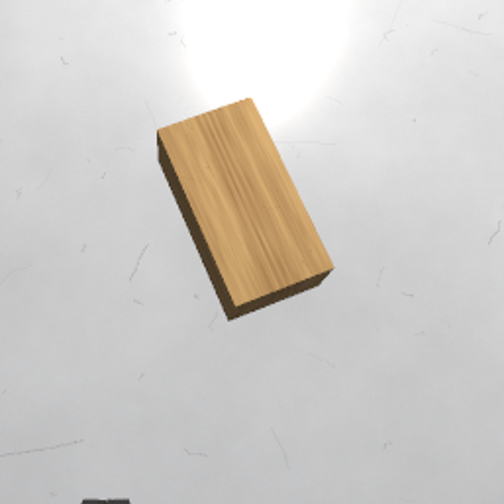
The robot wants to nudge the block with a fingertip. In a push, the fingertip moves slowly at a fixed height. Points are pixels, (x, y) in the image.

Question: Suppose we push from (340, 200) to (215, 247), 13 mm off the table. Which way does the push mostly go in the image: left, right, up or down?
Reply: left

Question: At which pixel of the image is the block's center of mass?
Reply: (239, 209)

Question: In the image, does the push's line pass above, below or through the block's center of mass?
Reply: Below it

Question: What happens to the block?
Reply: It slides, and turns clockwise by about 55° (seen from above).
